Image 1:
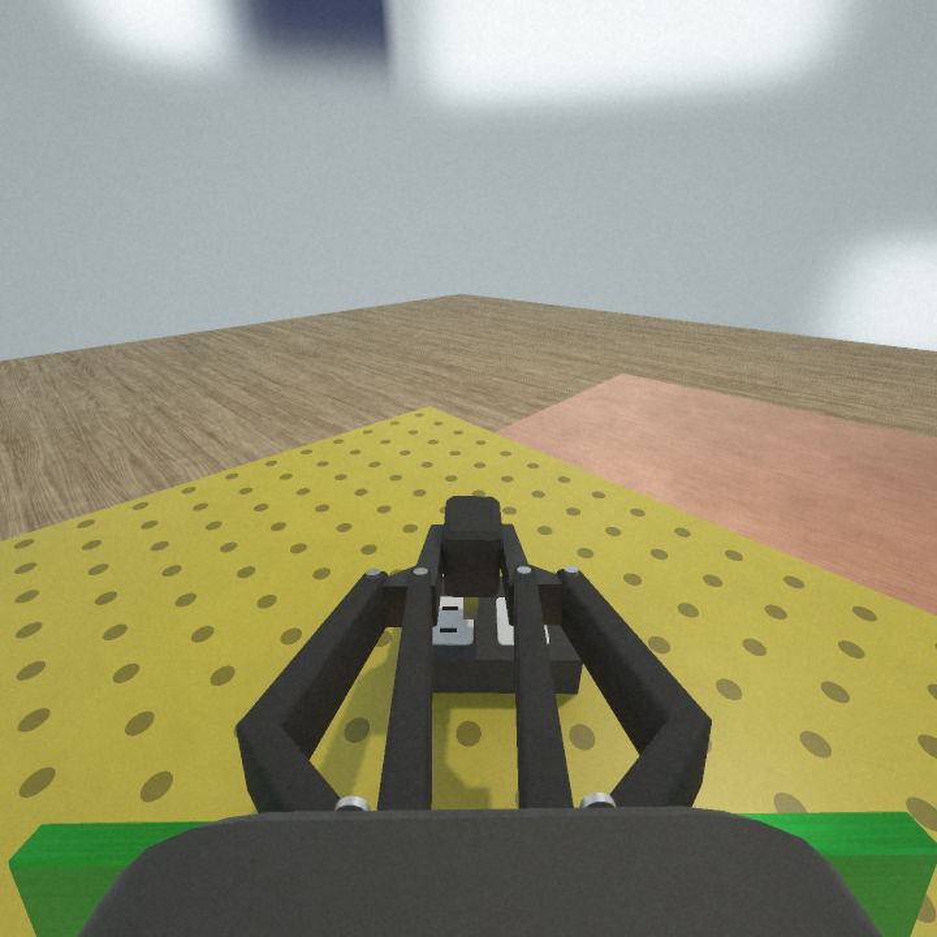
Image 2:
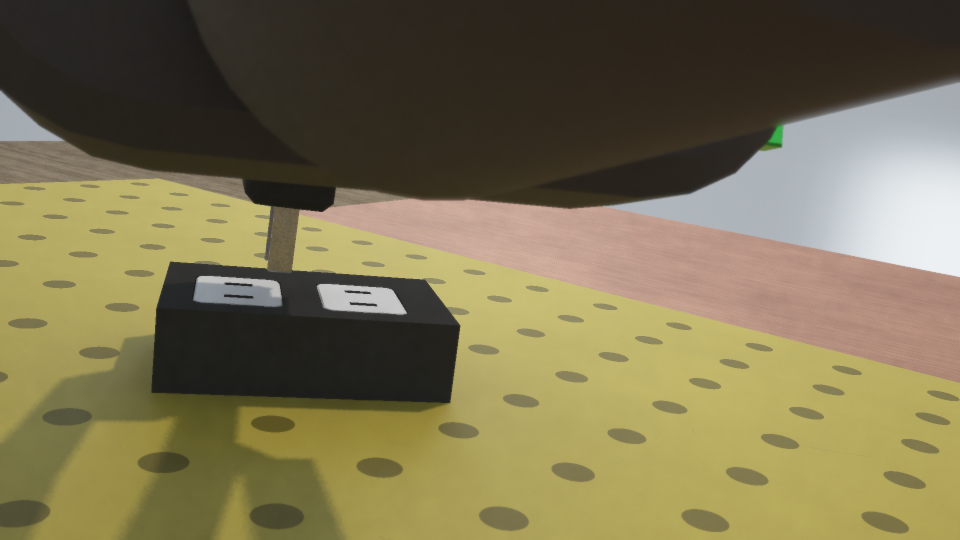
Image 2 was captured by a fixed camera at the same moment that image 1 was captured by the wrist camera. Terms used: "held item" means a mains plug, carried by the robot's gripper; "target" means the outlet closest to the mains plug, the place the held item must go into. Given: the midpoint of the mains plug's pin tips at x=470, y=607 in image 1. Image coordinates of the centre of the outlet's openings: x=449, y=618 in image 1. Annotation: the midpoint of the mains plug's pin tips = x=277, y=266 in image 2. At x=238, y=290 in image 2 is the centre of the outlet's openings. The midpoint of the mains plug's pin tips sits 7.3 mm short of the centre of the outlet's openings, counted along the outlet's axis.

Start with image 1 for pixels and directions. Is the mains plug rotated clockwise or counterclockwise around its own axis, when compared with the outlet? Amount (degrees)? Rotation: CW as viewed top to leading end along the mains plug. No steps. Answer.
Counterclockwise, 1 deg
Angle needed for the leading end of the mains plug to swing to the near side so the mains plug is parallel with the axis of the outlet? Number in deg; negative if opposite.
0
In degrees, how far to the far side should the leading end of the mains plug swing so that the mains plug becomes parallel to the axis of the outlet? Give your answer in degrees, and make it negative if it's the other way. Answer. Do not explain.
0
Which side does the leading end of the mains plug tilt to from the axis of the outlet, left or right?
Left
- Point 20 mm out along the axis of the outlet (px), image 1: x=447, y=586
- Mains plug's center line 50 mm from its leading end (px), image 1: x=473, y=514
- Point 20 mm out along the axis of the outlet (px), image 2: x=244, y=217
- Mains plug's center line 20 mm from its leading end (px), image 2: x=286, y=193
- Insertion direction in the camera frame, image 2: [-0.13, 0.97, 0.21]
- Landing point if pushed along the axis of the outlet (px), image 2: x=275, y=292
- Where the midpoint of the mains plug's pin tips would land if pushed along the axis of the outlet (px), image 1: x=470, y=619
